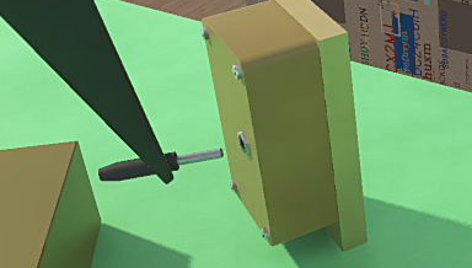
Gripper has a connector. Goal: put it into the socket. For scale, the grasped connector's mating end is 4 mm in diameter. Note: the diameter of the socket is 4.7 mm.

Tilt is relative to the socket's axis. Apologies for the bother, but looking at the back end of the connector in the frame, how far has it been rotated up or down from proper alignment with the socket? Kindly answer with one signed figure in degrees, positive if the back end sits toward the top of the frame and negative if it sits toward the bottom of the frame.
+8°

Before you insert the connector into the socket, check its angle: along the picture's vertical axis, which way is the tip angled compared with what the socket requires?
Down

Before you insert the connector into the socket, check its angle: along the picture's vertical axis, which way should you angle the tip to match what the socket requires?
Up

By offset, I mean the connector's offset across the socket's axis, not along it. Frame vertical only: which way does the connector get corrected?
Toward the top

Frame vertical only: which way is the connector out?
Toward the bottom

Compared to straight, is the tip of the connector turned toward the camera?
Yes
